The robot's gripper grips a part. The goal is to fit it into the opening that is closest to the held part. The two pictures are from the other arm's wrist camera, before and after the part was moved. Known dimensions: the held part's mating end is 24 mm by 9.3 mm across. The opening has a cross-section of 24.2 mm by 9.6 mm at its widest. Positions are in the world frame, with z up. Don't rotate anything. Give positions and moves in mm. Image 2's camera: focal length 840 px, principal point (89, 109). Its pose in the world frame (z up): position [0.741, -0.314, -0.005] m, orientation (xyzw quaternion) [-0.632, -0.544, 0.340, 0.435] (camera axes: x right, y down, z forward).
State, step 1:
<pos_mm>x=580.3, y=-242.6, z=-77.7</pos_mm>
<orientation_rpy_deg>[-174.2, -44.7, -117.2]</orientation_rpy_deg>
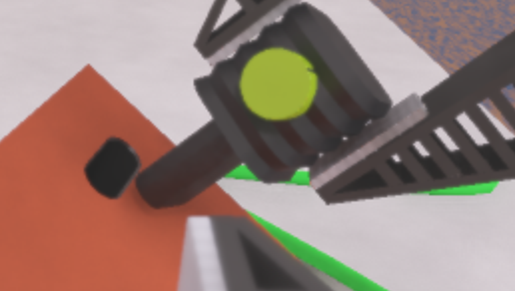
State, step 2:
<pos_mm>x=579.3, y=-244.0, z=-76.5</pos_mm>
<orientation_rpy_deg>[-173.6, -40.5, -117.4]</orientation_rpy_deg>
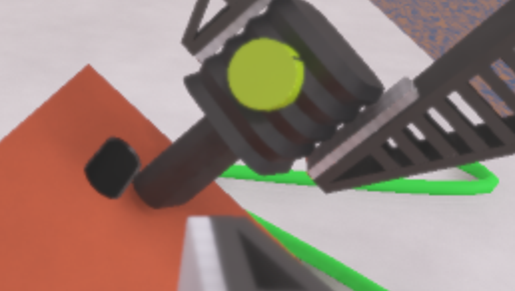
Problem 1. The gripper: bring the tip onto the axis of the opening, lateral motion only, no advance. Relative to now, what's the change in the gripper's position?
x=-2.8, y=-9.4, z=7.0

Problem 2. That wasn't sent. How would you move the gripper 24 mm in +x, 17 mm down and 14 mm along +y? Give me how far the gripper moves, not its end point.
x=24.0, y=14.0, z=-17.0

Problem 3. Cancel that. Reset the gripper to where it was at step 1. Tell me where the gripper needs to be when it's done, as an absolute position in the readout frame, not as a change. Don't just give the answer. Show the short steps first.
Now at x=579.3, y=-244.0, z=-76.5
Move by x=1.0, y=1.4, z=-1.2
x: 579.3 + 1.0 = 580.3
y: -244.0 + 1.4 = -242.6
z: -76.5 - 1.2 = -77.7
Final answer: x=580.3, y=-242.6, z=-77.7
